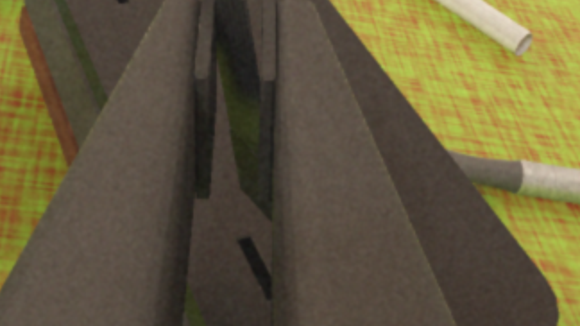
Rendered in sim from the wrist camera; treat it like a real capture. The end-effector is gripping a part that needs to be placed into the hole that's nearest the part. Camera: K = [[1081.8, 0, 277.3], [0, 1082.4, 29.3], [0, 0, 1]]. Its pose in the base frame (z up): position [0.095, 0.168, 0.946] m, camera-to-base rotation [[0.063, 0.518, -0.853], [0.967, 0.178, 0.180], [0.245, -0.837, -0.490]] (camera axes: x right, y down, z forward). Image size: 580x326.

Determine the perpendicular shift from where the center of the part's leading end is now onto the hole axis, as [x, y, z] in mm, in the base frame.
[1.4, 0.4, 0.0]
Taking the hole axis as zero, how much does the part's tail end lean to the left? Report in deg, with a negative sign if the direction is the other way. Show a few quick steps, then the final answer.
Tip at (262, 208)
30 mm back along its center line: (227, 8)
If it were straight, that would be at (289, 6)
The difference has a component of 61.3 px to the left
At about 9.14 px/mm, that's 61.3 / 9.14 = 6.7 mm
Its tail end leans asin(6.7 / 30) = 13° that way, so its tip points to the right
Final answer: +13
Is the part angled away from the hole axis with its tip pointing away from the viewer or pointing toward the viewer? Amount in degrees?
away, 2 deg
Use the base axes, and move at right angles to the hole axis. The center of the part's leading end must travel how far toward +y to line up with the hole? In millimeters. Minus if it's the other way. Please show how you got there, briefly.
Move to the right ≈ 0.6 mm, along [0.14, 0.98, 0.13]
Move away from the viewer ≈ -1.3 mm, along [-0.99, 0.13, 0.07]
y: 0.6 × 0.98 + -1.3 × 0.13 = 0.4 mm
Final answer: +0.4
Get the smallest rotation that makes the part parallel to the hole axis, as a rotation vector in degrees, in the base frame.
[-13, 0, 1]
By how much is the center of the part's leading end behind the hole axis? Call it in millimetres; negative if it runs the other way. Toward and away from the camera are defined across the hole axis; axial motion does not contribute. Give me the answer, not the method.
+1.3
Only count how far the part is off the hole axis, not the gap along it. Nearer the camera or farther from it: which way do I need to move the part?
Nearer the camera.
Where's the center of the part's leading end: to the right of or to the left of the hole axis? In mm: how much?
left, 0.6 mm
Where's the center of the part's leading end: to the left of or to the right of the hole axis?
left
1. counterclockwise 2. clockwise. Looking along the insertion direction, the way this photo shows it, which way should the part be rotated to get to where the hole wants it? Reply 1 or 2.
2
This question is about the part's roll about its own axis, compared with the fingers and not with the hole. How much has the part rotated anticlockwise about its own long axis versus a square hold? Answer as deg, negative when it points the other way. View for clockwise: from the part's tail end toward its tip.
+32
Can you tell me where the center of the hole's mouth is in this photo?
(259, 265)
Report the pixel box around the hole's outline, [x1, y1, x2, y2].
[237, 234, 282, 299]
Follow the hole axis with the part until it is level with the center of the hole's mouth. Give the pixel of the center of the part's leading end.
(255, 257)
